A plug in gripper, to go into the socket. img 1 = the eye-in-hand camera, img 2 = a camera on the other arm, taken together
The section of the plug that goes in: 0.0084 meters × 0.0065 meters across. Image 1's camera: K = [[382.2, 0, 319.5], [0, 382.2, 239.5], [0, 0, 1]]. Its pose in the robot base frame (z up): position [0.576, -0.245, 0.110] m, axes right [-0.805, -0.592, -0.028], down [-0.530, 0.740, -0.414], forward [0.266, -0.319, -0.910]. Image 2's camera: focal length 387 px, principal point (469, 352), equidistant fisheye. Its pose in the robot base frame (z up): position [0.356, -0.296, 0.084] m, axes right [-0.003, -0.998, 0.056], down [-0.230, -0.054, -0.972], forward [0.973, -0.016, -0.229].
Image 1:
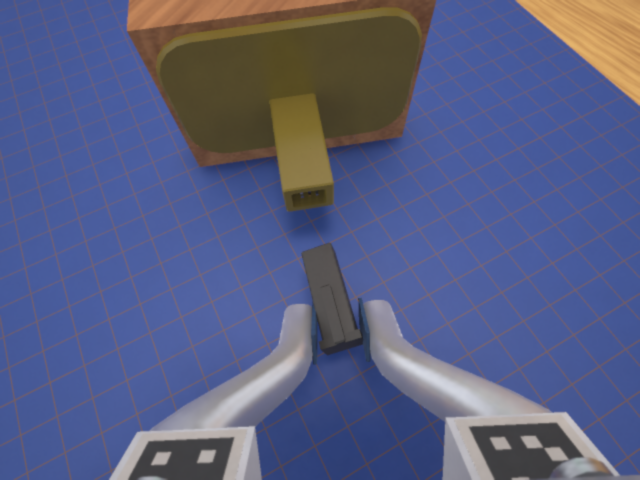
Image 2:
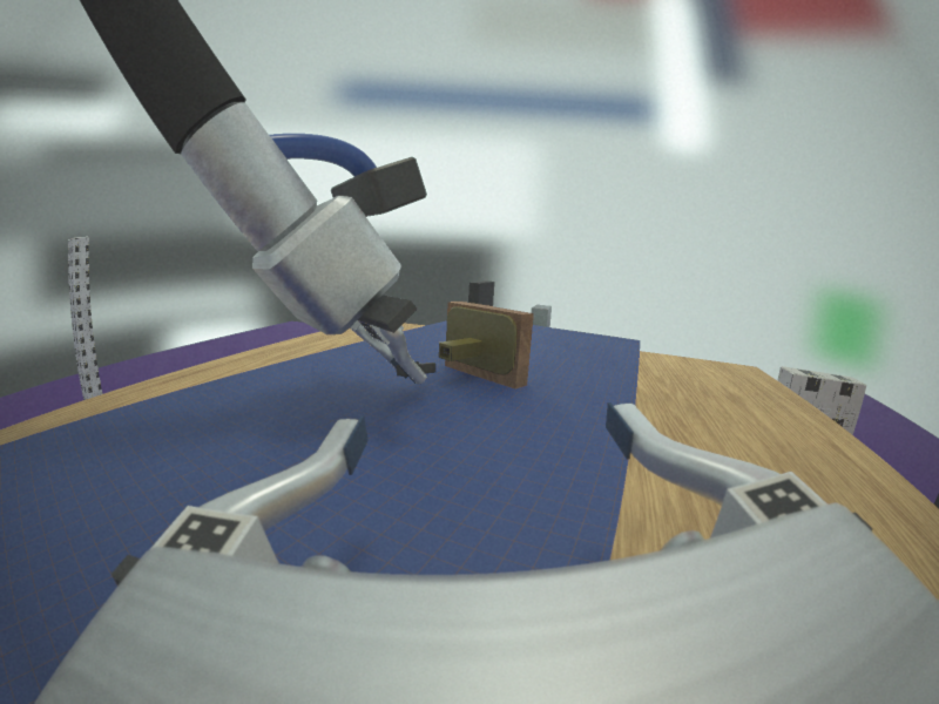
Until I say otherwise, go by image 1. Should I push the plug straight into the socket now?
No. Swing the plug's tail end 5° left and 6° farther from the camera, pivoting on its tip. Twist it 12° clockwise, as seen from its tail end. Shift the plug 9 mm closer to the camera. Then guide it straight in.
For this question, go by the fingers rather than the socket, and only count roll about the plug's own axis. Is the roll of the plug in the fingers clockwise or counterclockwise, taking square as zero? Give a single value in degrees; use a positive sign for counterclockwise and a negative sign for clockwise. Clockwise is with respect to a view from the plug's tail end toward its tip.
12
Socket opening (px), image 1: (309, 198)
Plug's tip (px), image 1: (318, 251)
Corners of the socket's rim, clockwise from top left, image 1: (290, 194), (326, 188), (326, 202), (293, 208)
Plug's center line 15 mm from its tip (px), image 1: (331, 302)
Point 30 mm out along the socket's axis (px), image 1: (329, 310)
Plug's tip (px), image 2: (431, 367)
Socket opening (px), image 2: (444, 352)
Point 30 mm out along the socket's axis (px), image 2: (409, 358)
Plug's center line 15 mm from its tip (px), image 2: (415, 369)
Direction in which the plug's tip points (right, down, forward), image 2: [0.63, -0.04, 0.77]
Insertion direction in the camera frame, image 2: [0.70, -0.13, 0.71]
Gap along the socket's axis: 11 mm
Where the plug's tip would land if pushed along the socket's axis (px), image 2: (444, 365)
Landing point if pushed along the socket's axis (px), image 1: (311, 215)
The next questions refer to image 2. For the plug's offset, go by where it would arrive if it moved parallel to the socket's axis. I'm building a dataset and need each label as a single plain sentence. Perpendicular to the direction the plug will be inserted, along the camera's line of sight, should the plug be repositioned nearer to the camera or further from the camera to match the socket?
It should be repositioned nearer to the camera.
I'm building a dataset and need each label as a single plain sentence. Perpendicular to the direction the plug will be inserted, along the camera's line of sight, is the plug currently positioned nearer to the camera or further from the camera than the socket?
It is positioned further from the camera.
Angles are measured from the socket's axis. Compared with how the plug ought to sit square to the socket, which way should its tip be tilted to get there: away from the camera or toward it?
Toward it
